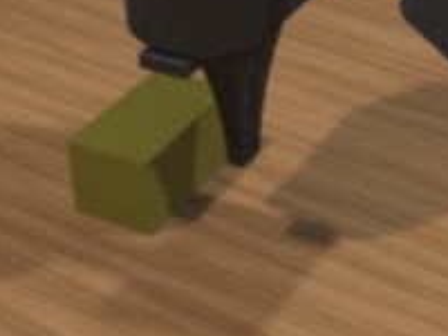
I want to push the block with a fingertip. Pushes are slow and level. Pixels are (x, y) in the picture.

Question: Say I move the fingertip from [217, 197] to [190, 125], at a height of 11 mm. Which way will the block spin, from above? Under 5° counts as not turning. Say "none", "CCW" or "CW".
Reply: CCW
